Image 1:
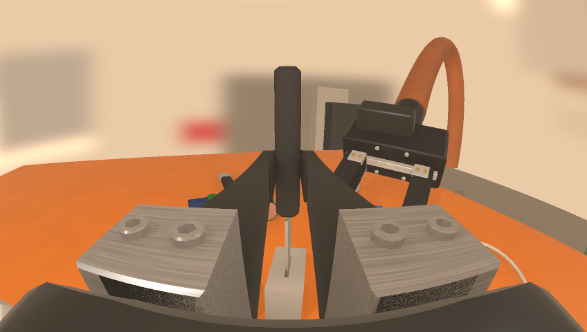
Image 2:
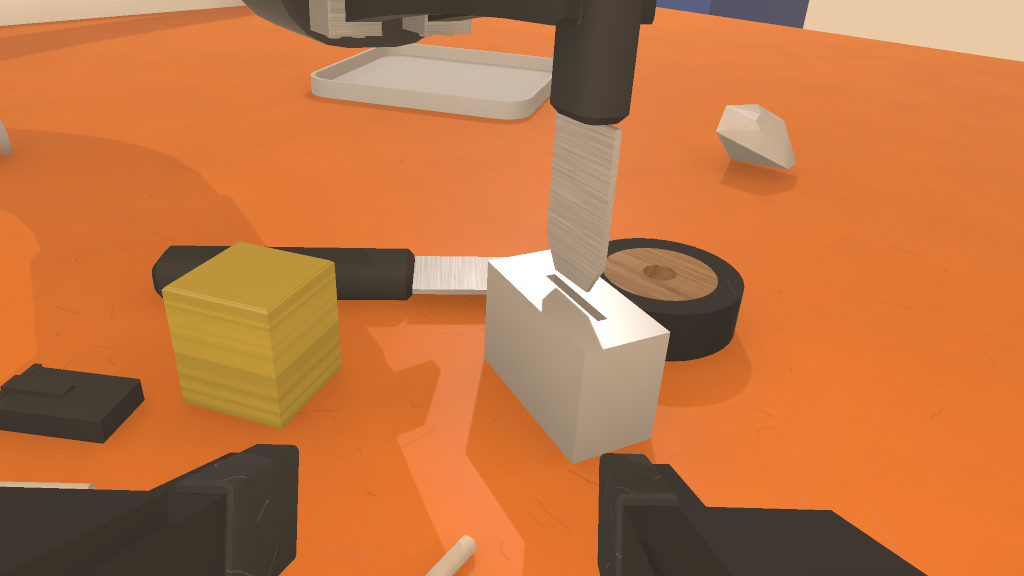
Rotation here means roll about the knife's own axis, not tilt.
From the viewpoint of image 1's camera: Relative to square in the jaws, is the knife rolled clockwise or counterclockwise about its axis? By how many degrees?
clockwise, 5°
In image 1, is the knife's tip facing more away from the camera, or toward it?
away
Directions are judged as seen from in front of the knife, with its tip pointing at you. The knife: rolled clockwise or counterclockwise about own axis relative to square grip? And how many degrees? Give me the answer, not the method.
counterclockwise, 5°
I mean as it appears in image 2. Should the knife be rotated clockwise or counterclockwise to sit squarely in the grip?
counterclockwise
